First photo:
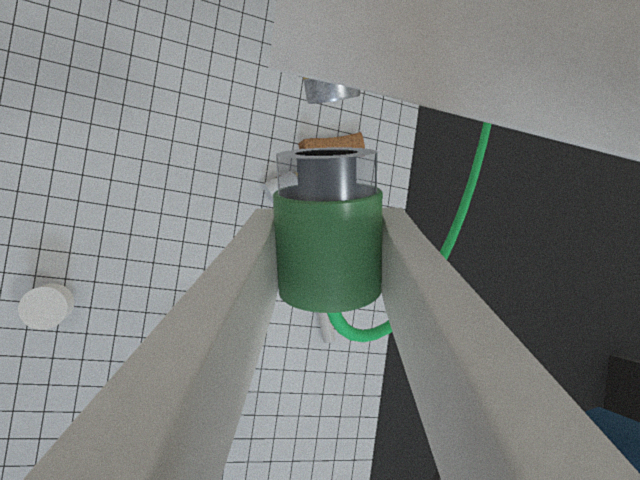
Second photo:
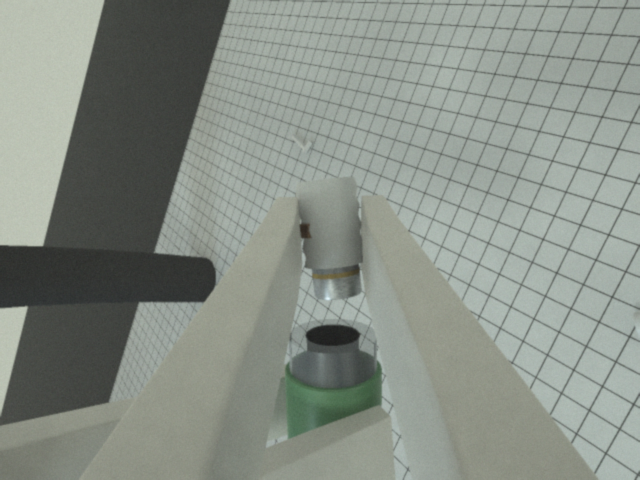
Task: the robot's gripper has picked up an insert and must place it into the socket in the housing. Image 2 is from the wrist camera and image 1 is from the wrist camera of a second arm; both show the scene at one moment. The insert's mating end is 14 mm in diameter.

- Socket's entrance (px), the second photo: [332, 334]
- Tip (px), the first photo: [334, 99]
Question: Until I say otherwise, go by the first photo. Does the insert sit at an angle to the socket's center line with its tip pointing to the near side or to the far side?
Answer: Far side
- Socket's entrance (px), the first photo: [326, 152]
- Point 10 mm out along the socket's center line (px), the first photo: [325, 113]
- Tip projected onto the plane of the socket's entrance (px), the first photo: [335, 151]
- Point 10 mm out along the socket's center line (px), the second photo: [332, 302]
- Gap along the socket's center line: 13.2 mm
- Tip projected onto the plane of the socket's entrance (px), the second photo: [339, 336]
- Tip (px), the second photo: [338, 294]
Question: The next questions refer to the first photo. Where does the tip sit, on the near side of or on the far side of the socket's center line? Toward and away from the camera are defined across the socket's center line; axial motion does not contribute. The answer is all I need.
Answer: Far side
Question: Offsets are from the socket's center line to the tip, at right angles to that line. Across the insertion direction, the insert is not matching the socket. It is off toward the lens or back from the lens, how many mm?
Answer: Back from the lens, 1.0 mm.
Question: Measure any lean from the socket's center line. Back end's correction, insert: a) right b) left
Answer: a
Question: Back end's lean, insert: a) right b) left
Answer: b
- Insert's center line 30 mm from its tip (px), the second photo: [326, 192]
